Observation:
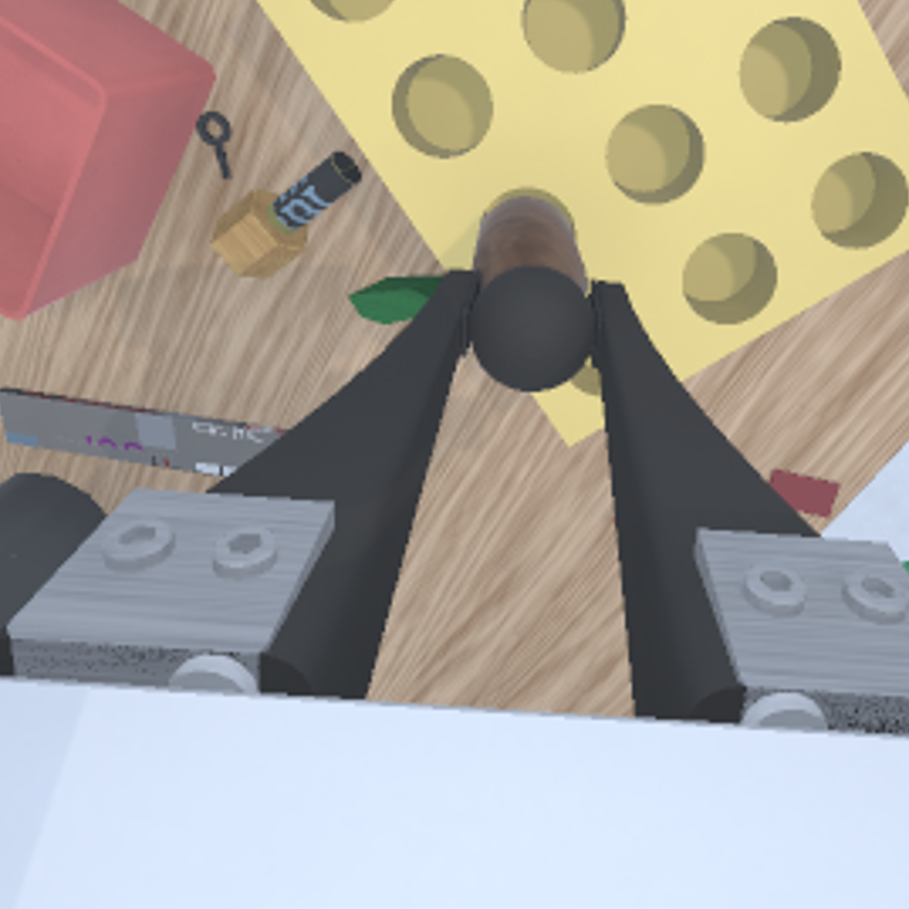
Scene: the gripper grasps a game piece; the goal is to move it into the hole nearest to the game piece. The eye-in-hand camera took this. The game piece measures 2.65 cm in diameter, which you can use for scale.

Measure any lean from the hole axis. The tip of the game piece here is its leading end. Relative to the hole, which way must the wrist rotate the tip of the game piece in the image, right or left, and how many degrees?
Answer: Right, 3 degrees
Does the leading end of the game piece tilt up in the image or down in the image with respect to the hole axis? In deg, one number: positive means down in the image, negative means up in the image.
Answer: 0
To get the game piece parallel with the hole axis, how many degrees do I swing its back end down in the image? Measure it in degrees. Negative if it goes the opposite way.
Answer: 0
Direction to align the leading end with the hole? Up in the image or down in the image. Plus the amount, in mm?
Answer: 0.0 mm
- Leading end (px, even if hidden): (525, 243)
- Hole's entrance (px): (527, 235)
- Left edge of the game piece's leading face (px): (479, 244)
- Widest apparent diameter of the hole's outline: 97 px
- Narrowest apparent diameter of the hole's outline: 94 px
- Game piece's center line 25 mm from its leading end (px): (527, 266)
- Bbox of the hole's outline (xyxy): [478, 187, 575, 282]
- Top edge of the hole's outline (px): (526, 187)
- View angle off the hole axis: 12°
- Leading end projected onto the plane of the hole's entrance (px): (526, 235)
